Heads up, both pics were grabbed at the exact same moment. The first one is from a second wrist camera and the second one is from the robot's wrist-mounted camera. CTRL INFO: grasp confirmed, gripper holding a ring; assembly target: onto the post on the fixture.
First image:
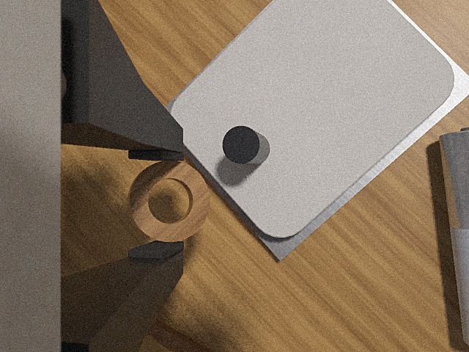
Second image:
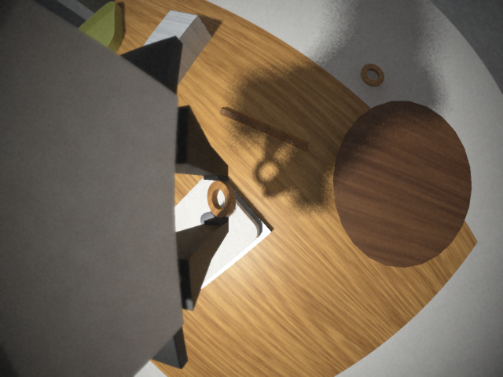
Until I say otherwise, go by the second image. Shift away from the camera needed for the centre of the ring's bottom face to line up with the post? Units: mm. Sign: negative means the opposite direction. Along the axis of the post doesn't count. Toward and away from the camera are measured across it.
21.6

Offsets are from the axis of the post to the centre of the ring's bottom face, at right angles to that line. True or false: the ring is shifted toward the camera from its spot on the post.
True

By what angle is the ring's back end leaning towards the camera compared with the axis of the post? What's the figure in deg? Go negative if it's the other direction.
-31
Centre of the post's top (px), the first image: [240, 144]
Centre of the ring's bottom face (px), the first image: [167, 201]
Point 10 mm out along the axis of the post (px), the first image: [234, 142]
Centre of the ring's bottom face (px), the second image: [223, 198]
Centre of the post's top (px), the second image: [207, 220]
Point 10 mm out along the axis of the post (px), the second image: [201, 222]
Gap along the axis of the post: 16.2 mm
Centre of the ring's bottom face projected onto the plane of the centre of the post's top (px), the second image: [231, 197]
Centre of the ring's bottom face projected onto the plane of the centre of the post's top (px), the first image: [184, 198]
